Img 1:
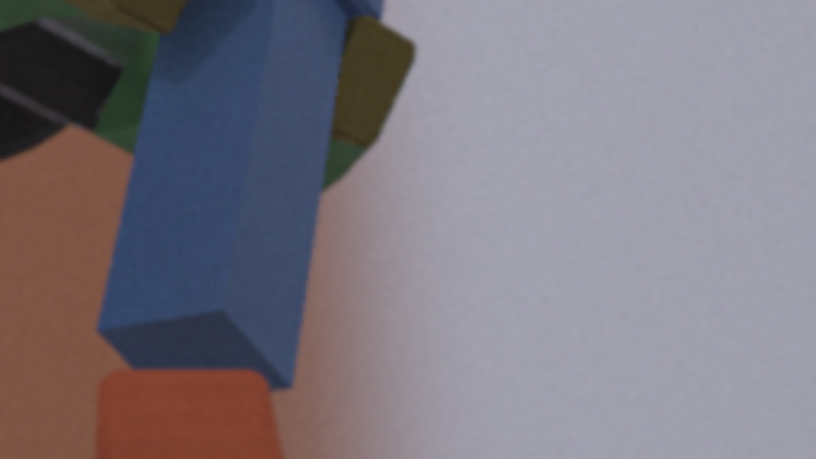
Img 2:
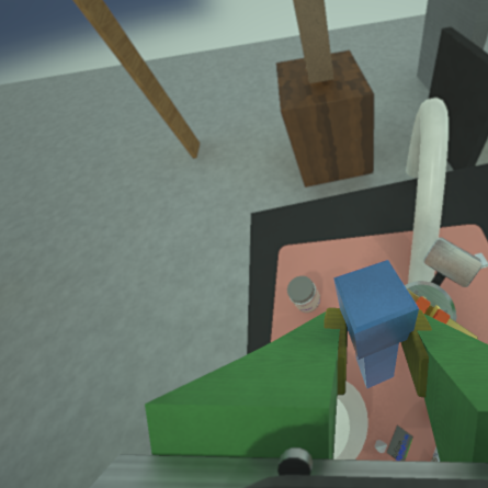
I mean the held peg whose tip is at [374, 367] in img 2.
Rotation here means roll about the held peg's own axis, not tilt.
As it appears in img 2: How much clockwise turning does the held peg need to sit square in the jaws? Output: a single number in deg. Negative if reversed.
21
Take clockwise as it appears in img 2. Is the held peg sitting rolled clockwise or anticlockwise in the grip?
anticlockwise
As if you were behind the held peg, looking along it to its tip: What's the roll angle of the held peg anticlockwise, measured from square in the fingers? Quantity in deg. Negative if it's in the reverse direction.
21
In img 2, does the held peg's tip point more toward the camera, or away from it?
away
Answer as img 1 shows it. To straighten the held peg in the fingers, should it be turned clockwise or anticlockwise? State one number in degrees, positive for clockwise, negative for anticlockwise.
-21
